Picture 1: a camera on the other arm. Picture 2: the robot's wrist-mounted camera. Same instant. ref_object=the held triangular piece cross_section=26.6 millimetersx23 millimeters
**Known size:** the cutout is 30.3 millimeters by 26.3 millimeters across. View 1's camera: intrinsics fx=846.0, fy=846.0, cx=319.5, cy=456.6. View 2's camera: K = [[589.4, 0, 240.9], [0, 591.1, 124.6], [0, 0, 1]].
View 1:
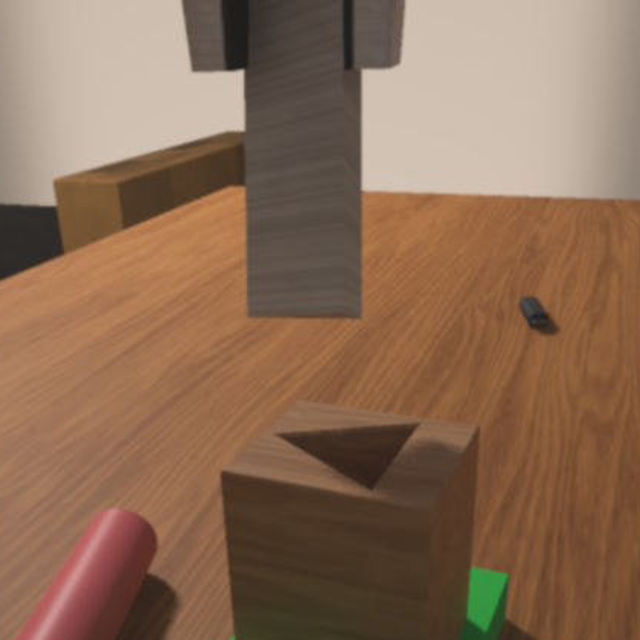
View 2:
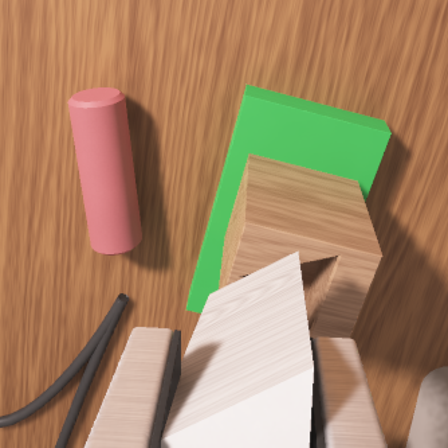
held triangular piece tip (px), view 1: (317, 316)
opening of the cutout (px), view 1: (355, 447)
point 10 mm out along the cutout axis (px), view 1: (355, 402)
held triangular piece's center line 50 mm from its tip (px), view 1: (316, 69)
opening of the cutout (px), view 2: (296, 290)
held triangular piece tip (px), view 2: (266, 298)
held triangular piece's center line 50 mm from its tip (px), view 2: (259, 380)
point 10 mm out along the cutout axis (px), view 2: (298, 311)
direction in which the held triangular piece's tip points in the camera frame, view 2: [0.07, 0.00, 1.00]
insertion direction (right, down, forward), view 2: [0.04, -0.35, 0.93]
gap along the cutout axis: 23.3 mm
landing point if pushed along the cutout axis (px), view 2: (266, 250)
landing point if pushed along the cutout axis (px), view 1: (320, 416)
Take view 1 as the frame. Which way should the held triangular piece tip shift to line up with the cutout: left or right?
right
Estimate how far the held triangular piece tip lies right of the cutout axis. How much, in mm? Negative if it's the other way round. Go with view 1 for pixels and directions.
-7.6
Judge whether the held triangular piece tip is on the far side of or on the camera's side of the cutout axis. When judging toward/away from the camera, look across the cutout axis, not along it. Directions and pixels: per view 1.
far side
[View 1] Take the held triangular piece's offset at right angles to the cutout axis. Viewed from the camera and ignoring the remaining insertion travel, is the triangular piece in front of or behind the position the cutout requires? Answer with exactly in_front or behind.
behind
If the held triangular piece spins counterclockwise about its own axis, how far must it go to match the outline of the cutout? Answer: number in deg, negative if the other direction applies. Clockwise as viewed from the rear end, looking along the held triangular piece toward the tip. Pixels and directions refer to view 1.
-12.5
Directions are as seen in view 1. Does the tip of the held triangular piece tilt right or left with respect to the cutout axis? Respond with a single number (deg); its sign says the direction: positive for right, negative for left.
-0.7
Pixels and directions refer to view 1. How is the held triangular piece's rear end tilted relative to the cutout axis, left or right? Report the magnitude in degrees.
right, 0.7°
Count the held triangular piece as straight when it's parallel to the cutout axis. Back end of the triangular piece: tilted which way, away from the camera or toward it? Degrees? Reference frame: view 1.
Away from the camera, 20.7°
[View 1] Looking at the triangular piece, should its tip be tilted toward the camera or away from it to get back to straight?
away
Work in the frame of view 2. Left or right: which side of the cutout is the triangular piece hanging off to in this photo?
left
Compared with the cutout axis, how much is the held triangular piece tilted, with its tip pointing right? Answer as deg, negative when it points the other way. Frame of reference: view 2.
0.6
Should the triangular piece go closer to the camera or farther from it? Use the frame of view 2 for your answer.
Farther
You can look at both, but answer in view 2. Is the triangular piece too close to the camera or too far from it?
Too close
